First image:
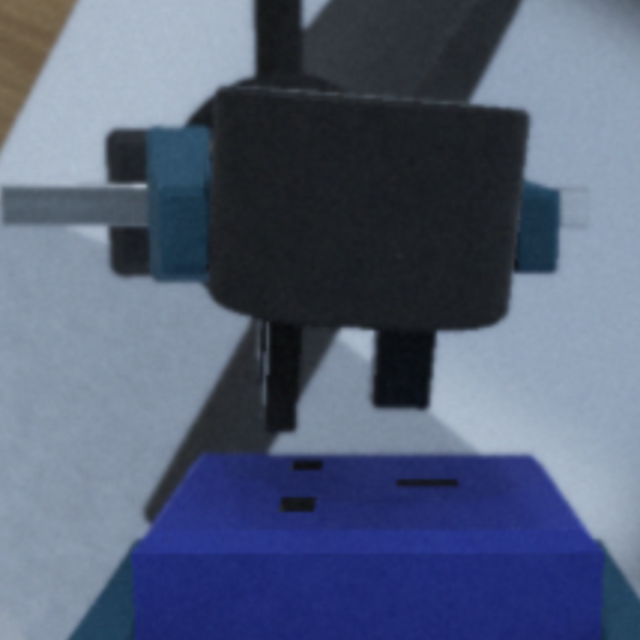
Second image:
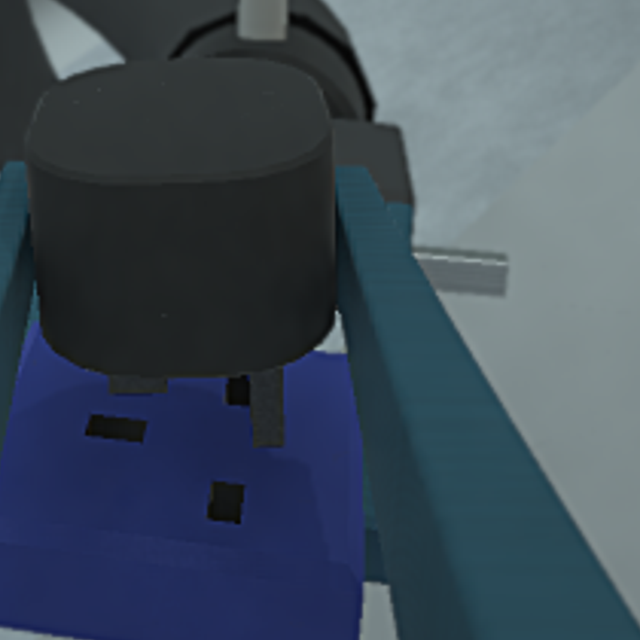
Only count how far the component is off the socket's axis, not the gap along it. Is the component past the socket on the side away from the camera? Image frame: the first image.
Yes
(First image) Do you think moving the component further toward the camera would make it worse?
No
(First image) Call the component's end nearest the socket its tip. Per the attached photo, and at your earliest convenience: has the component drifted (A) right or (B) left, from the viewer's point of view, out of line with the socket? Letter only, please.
B
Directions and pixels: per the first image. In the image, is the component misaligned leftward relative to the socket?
Yes
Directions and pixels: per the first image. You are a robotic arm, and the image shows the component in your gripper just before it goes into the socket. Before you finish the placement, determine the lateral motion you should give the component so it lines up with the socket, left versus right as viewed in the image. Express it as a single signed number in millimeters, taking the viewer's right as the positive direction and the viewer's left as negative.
+4 mm
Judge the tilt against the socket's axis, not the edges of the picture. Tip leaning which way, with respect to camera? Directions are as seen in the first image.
Away from the camera.
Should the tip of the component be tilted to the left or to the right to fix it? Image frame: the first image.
The tip should be tilted to the right.
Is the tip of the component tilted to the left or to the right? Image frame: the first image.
The tip is tilted to the left.
